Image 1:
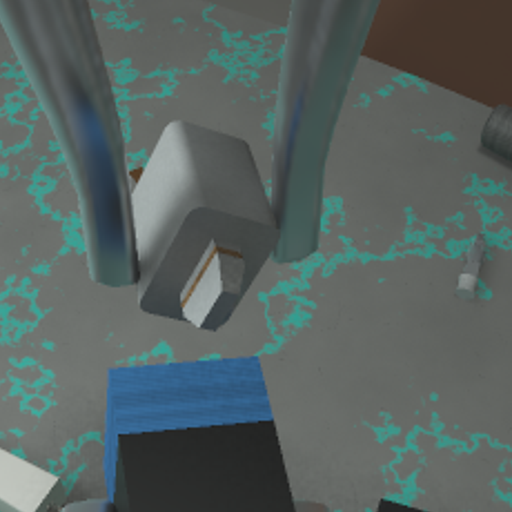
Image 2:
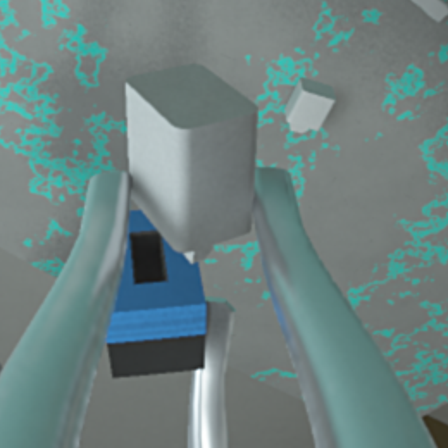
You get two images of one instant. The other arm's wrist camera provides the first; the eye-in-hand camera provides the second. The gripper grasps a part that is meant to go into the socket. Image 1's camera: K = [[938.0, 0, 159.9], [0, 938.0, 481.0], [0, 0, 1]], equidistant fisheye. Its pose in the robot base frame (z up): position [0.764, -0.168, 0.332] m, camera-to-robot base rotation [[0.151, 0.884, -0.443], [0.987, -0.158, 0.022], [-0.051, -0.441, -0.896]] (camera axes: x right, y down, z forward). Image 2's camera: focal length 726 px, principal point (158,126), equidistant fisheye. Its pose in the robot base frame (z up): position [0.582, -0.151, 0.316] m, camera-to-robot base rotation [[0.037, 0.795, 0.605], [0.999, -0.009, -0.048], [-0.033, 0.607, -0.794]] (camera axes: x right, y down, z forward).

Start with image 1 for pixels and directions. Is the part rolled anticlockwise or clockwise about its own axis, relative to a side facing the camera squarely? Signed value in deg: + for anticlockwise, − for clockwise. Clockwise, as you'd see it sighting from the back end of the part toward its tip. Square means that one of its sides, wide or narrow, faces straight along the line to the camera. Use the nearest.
36
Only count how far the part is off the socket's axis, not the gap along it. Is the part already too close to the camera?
Yes
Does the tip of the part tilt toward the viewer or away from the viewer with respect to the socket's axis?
toward
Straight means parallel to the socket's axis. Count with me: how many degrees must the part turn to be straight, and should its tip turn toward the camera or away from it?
10 degrees, away from the camera.
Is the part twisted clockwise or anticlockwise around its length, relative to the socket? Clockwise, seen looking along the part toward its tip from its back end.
anticlockwise
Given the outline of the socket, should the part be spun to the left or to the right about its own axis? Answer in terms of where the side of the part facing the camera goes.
left
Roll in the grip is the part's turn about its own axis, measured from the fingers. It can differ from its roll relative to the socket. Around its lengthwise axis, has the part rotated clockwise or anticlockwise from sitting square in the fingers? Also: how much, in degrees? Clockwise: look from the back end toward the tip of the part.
anticlockwise, 27°
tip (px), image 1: (218,311)
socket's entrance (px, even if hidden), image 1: (174,415)
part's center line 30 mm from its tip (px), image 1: (188,190)
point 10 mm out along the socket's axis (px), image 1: (164,359)
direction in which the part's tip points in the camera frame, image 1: [0.13, 0.80, -0.58]
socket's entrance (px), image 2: (148,256)
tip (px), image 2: (188,250)
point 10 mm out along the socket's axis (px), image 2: (145,222)
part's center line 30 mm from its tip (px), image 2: (189,108)
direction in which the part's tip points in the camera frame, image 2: [0.02, 0.88, 0.47]
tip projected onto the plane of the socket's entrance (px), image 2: (189,287)
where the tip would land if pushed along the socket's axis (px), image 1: (233,375)
